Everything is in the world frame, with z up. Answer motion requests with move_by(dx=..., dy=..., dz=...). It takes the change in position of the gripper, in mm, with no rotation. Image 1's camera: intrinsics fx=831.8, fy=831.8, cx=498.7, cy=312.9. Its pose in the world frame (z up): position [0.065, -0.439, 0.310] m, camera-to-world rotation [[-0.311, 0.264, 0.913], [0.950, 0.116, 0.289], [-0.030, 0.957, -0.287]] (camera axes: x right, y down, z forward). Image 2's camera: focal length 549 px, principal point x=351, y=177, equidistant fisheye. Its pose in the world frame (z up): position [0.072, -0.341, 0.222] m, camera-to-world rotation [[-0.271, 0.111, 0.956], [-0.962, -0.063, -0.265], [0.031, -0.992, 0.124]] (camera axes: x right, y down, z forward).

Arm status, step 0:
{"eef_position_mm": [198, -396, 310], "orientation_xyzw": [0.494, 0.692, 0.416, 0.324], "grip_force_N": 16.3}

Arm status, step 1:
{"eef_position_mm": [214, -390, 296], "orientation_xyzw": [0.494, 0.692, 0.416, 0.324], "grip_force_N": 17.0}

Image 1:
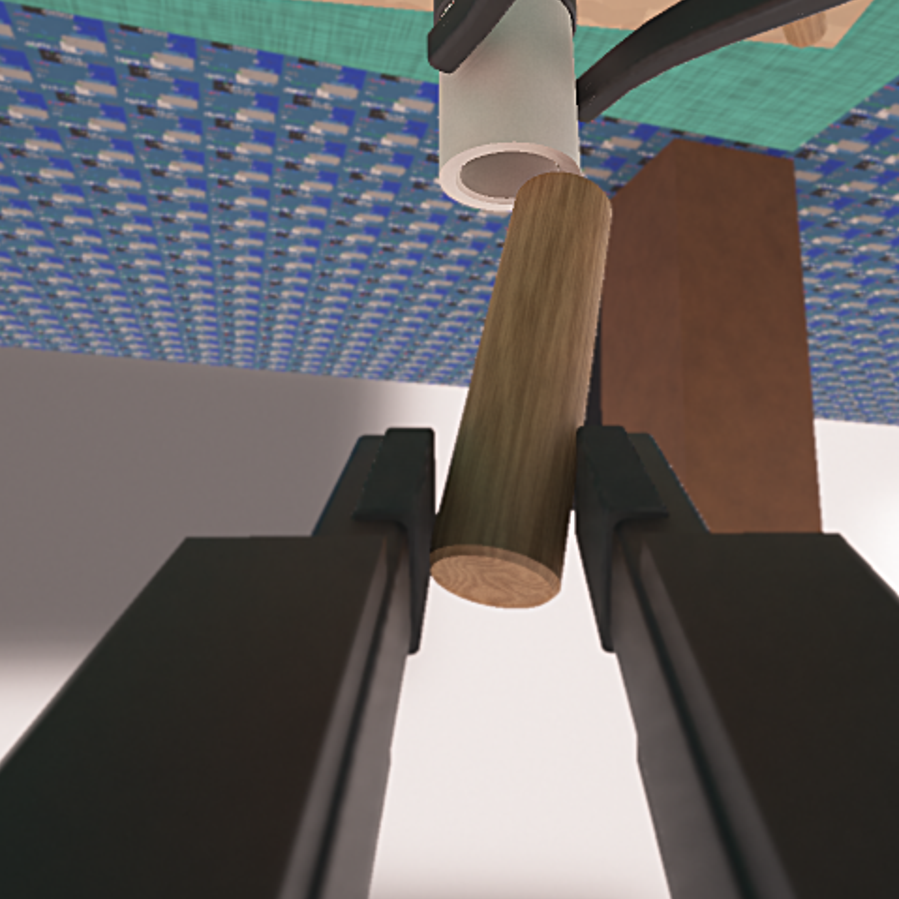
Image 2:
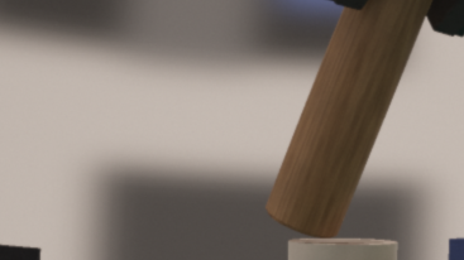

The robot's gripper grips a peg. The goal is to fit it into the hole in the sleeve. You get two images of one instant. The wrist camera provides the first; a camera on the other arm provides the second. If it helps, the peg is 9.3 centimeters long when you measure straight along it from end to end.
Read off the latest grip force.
17.0 N
